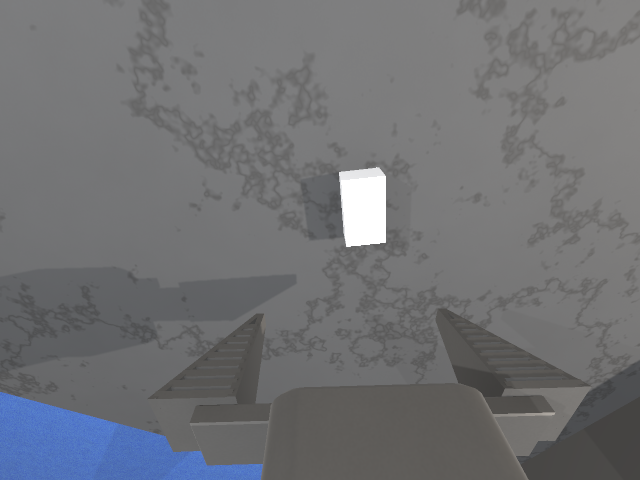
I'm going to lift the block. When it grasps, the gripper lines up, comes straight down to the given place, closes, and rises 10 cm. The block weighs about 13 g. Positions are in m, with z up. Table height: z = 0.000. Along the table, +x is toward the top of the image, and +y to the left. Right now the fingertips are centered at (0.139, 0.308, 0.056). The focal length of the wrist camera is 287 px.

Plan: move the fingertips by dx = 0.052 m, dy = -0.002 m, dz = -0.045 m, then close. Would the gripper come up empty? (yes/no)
no

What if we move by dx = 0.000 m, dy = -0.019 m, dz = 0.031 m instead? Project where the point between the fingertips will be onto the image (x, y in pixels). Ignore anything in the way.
(411, 374)

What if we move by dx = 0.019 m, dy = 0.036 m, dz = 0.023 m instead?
(264, 323)
